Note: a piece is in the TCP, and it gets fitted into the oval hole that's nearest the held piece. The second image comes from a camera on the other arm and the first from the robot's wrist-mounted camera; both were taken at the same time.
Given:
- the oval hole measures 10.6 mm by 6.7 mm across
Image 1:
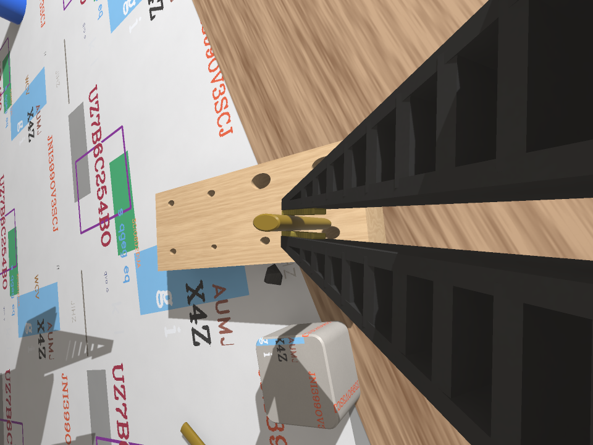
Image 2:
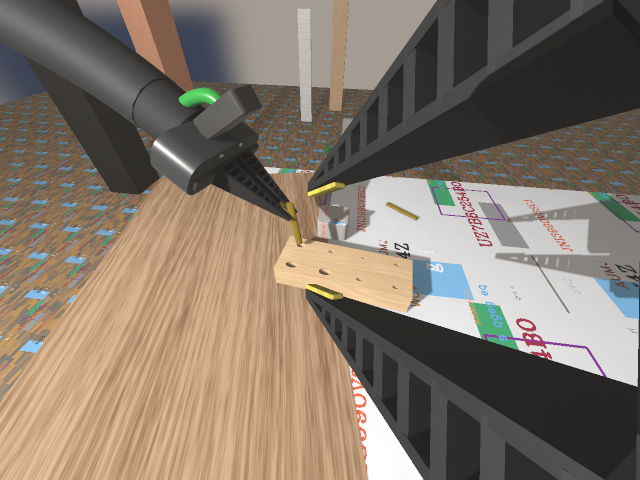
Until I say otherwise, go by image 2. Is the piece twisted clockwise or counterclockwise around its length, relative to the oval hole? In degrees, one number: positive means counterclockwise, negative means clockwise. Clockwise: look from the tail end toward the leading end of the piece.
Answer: -8
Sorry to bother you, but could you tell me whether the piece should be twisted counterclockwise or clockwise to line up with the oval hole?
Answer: Counterclockwise
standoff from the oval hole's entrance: 8.0 mm
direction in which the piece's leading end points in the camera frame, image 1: [0.37, 0.01, 0.93]
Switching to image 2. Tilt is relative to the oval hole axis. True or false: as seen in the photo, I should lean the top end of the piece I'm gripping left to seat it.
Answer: False
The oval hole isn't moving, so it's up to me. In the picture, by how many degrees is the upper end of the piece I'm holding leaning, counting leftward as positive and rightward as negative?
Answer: 8°
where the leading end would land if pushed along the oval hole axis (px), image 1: (329, 224)
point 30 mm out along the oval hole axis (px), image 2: (299, 228)
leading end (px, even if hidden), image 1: (322, 223)
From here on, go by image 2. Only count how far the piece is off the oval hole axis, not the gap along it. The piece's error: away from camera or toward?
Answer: Toward the camera.
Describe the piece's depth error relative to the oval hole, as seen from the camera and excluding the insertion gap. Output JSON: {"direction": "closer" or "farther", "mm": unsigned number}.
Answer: {"direction": "closer", "mm": 4.2}
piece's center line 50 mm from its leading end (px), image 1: (280, 222)
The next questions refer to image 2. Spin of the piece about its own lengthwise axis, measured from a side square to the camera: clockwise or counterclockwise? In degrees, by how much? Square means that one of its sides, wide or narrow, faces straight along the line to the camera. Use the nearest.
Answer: Hard to tell from this view: somewhere between 42° clockwise and 5° counterclockwise. A closer look or another angle would help.
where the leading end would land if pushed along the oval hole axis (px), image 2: (299, 247)
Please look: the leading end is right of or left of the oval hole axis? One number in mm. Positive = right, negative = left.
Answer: -1.7
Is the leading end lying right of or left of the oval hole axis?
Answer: left
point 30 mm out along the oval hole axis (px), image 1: (299, 232)
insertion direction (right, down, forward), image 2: [-0.02, 0.73, 0.69]
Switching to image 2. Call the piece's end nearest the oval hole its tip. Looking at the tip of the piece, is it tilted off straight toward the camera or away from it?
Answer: Toward
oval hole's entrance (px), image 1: (330, 233)
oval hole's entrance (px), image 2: (300, 245)
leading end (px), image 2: (299, 243)
